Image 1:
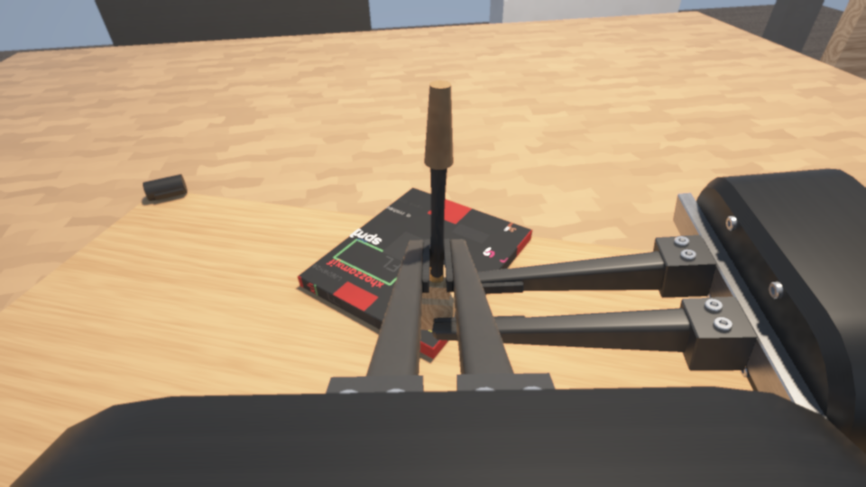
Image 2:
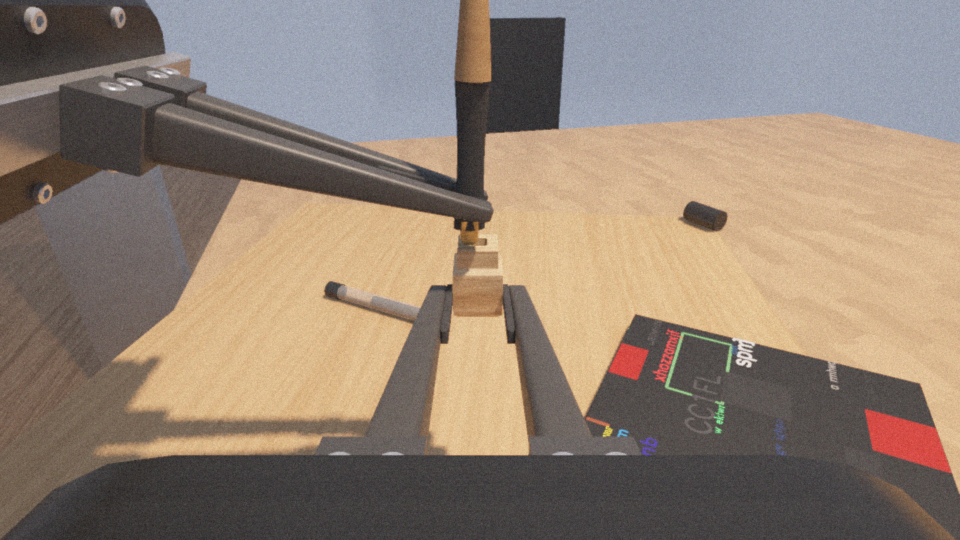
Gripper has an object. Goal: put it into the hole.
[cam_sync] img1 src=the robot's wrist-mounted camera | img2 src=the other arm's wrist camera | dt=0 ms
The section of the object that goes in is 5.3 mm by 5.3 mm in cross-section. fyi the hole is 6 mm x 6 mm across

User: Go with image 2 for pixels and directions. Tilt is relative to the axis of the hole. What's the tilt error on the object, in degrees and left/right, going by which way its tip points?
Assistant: 2° left

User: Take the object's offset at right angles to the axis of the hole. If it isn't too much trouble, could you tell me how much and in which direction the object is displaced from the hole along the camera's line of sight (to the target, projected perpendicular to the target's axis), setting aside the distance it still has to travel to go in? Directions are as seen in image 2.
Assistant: 1 mm toward the camera

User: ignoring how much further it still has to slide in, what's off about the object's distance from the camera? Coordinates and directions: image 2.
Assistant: it's too close

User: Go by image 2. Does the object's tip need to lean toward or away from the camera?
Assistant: It needs to lean toward the camera.

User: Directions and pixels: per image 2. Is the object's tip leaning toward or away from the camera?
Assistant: It's leaning away from the camera.
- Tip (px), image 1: [436, 279]
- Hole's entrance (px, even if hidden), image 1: [434, 274]
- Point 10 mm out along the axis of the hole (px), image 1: [433, 254]
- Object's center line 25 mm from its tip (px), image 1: [437, 224]
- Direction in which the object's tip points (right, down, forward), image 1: [-0.01, 0.80, 0.60]
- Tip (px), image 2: [468, 242]
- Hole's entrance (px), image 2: [477, 241]
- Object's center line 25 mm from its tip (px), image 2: [470, 164]
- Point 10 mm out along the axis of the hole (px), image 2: [477, 211]
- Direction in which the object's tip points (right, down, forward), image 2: [-0.03, 0.88, 0.48]
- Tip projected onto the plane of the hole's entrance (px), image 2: [468, 243]
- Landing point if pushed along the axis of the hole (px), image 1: [436, 280]
